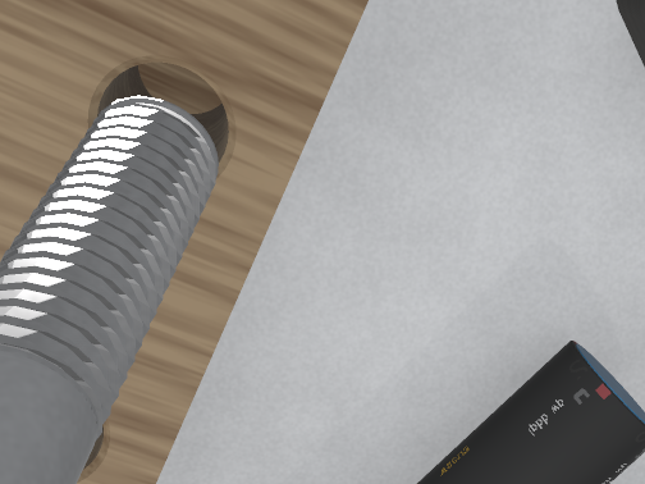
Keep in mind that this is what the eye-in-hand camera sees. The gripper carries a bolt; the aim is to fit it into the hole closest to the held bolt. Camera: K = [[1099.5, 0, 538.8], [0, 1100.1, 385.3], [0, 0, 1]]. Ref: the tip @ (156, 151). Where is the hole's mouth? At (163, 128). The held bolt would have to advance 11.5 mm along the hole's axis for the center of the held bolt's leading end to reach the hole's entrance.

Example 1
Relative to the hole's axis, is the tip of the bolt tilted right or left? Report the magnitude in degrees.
Right, 14°
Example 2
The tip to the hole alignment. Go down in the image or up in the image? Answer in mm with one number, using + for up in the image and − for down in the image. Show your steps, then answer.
Tip at (156, 151), hole at (163, 128)
Gap along the axis ≈ 11.5 mm
Pushed straight in, it lands at (166, 127)
Its miss has a component of 0.9 px up in the image
Scale that way ≈ 9.95 px/mm
Offset = 0.9 / 9.95 = 0.1 mm
Answer: -0.1
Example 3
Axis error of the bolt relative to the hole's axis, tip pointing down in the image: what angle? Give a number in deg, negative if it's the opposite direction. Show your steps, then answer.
Tip at (156, 151)
30 mm back along its center line: (39, 360)
If it were straight, that would be at (119, 248)
The difference has a component of 116.7 px down in the image
At about 13.53 px/mm, that's 116.7 / 13.53 = 8.6 mm
Its tail end leans asin(8.6 / 30) = 17° that way, so its tip points up in the image
Answer: -17
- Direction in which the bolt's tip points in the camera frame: [0.02, -0.66, 0.75]
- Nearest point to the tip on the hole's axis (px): (153, 153)
